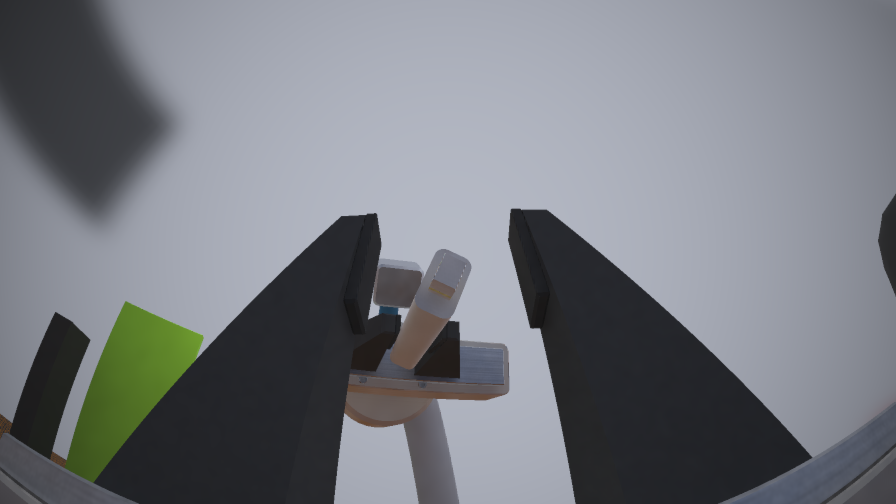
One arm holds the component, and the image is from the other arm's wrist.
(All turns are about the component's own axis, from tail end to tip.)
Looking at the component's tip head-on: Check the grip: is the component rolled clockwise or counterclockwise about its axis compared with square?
Clockwise
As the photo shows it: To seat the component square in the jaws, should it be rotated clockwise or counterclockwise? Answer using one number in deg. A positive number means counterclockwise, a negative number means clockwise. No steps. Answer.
21
